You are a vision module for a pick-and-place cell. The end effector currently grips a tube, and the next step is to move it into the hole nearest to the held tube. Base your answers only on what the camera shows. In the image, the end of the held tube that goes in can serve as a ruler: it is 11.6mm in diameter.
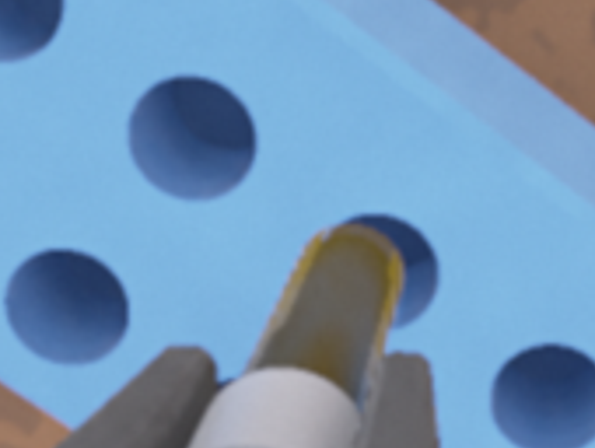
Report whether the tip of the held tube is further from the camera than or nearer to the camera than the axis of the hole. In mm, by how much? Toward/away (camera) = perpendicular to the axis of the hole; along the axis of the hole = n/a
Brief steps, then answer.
Tip at [350, 271], hole at [376, 273]
Gap along the axis ≈ 22.3 mm
Pushed straight in, it lands at [371, 212]
Its miss has a component of 57.0 px nearer to the camera
Scale that way ≈ 7.78 px/mm
Offset = 57.0 / 7.78 = 7.3 mm
Final answer: nearer, 7.3 mm
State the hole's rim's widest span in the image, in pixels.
127 px
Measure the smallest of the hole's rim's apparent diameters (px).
118 px
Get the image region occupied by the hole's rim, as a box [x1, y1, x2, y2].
[313, 212, 439, 332]
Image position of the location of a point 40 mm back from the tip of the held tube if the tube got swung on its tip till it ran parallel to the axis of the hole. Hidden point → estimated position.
[297, 426]
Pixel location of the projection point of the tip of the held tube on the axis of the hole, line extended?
[356, 339]
